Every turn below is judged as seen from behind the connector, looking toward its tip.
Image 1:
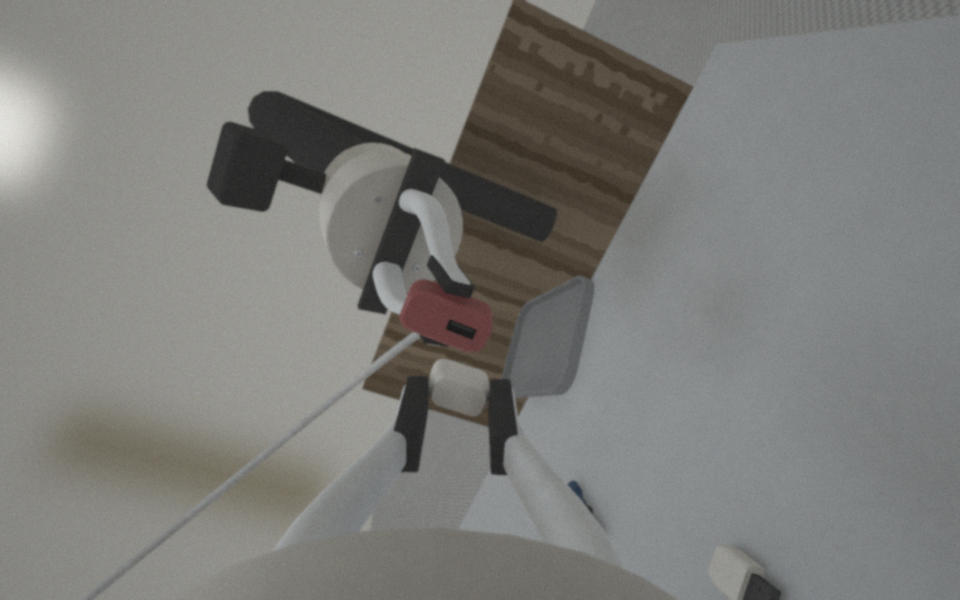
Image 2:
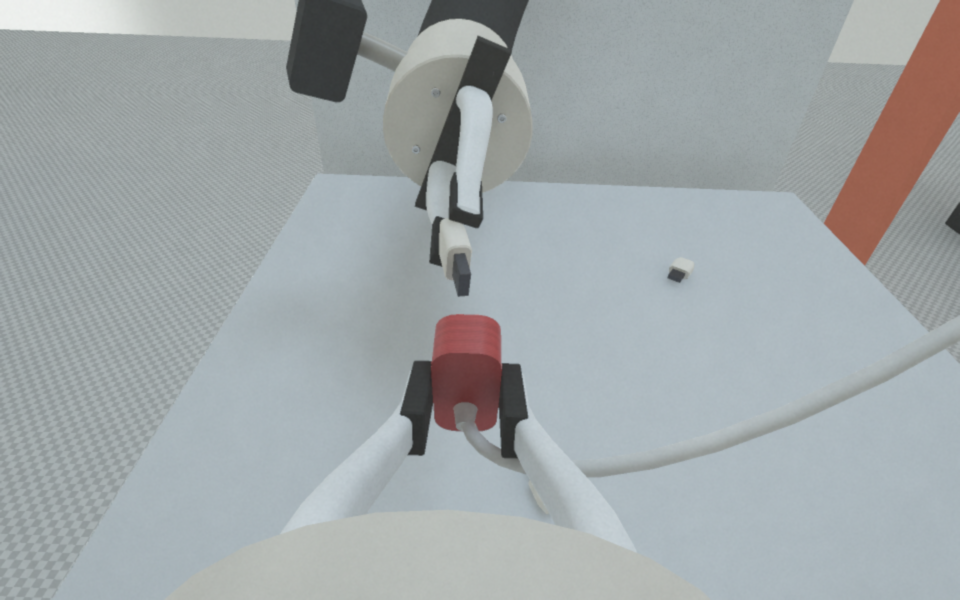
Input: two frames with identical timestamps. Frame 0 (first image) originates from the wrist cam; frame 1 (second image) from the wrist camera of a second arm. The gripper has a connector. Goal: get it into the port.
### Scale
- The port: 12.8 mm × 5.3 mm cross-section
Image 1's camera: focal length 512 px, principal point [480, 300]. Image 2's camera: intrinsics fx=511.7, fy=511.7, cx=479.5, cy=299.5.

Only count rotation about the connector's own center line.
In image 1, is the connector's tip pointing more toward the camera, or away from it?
away
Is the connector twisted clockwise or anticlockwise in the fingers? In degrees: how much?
clockwise, 17°
